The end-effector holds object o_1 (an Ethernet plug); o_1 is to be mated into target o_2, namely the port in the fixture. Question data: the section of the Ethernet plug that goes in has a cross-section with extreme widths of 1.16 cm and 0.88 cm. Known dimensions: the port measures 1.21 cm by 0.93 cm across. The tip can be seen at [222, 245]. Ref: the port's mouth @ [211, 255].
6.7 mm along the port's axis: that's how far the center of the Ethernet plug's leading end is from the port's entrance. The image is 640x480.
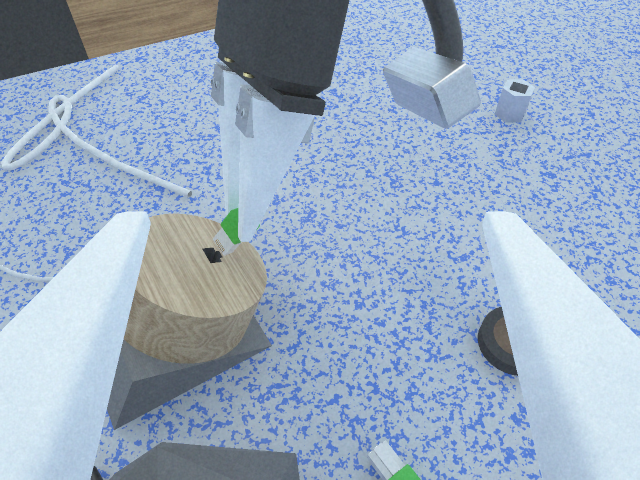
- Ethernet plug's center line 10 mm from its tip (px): [230, 236]
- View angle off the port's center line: 51°
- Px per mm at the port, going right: 1.8
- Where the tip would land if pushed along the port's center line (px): [219, 254]
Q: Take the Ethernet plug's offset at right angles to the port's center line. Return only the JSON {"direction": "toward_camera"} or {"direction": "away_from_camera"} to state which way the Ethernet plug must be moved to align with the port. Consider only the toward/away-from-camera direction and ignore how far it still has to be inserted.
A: {"direction": "toward_camera"}
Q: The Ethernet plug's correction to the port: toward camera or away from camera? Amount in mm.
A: Toward camera, 2.4 mm.
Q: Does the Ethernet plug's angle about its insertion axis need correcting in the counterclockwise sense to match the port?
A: No.
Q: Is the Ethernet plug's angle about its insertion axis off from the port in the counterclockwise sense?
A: Yes.
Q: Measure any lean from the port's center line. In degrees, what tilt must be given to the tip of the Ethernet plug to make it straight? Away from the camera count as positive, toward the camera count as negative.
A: -13°
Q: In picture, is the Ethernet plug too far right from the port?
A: Yes
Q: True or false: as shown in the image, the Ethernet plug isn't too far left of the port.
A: True
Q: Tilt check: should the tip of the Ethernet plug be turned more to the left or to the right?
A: right
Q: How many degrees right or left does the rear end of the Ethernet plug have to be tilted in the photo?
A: 12° left.
